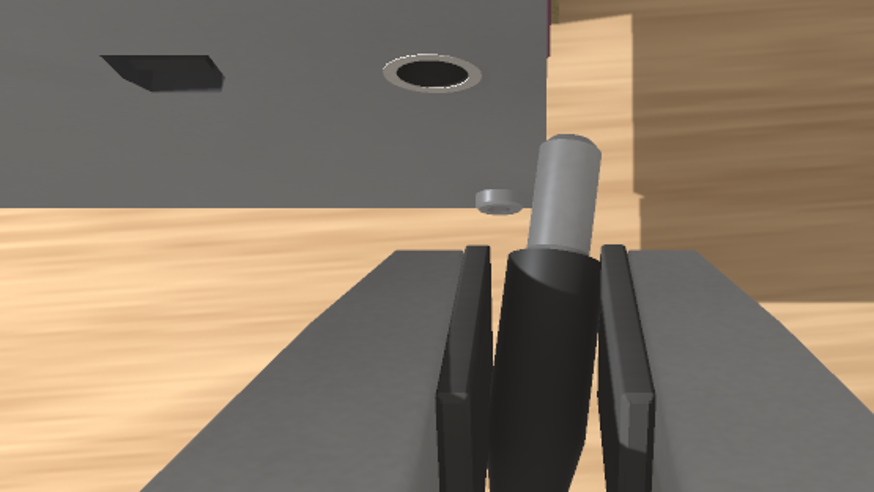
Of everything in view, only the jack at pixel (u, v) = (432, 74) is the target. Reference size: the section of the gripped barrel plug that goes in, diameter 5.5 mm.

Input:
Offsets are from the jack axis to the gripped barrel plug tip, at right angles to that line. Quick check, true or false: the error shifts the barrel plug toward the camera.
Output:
False
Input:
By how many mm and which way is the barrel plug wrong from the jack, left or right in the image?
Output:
12 mm right
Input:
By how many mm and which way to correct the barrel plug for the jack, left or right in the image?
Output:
12 mm left
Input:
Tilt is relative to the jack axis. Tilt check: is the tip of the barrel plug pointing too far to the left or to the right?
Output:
right
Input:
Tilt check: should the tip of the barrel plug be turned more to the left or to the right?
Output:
left
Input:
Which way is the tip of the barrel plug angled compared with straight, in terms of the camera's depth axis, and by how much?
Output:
Away from the camera, 2°
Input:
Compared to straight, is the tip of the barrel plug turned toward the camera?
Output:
No
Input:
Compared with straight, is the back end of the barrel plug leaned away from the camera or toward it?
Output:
Toward the camera
